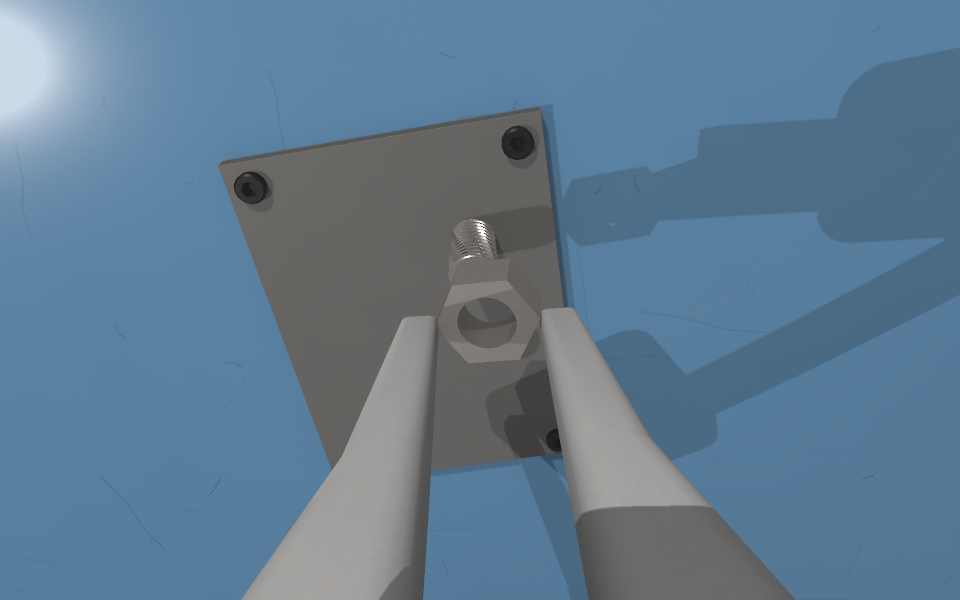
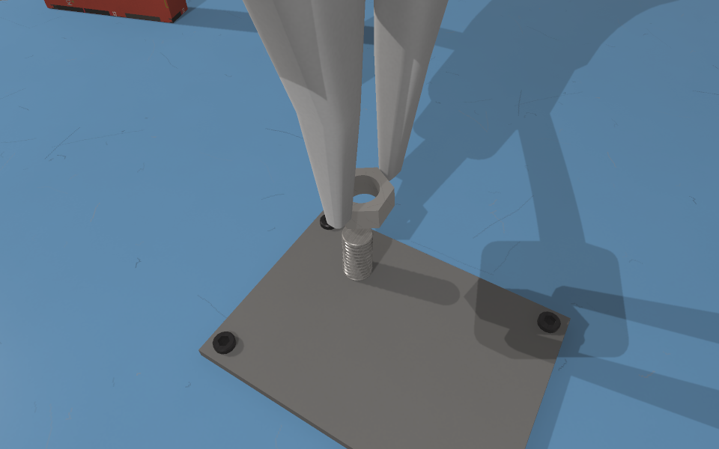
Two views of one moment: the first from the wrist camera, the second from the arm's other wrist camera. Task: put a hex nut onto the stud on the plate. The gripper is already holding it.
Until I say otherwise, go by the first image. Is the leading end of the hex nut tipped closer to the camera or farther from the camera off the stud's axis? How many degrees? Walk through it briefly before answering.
If it were straight, the hex nut would be seen about 30° from end-on
It's seen about 31° from end-on
Its tail end leans 31 - 30 = 1° farther from the camera, so its leading end points closer to the camera
Answer: 1° closer
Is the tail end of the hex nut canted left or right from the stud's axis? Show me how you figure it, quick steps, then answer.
Leading end at (491,298)
10 mm back along its center line: (486,328)
If it were straight, that would be at (493,327)
The difference has a component of 7.3 px left
At about 5.88 px/mm, that's 7.3 / 5.88 = 1.2 mm
Its tail end leans asin(1.2 / 10) = 7° that way, so its leading end points right
Answer: Left
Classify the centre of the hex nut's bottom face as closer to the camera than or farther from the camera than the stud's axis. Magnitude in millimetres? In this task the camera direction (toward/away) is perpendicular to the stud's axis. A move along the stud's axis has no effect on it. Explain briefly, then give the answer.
The first image: leading end at (491,298), stud at (473,277)
The second image: leading end at (363,207), stud at (357,233)
Let g be the gap along the axis, d the offset away from the first image's camera, and s the offset to the right in the first image
s ≈ 3.1 mm
In the first image it looks 3.9 mm out along the axis: 0.46 g + 0.89 d - 0.02 s = 3.9
In the second image it looks 7.7 mm out along the axis: 0.65 g - 0.47 d + 0.6 s = 7.7
Solving: g = 8.9 mm, d = -0.1 mm
Answer: 0.1 mm closer
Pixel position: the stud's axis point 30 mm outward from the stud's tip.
(475,367)
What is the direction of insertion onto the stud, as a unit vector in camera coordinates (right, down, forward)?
[-0.02, -0.49, 0.87]
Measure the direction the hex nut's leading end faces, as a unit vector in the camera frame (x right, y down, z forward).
[0.11, -0.49, 0.86]
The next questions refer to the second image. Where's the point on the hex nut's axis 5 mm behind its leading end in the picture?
(362,196)
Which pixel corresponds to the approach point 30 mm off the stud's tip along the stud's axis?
(357,158)
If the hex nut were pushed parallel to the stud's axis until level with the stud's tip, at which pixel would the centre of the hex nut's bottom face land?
(363,226)
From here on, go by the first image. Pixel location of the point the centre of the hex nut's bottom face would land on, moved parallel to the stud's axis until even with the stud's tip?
(489,276)
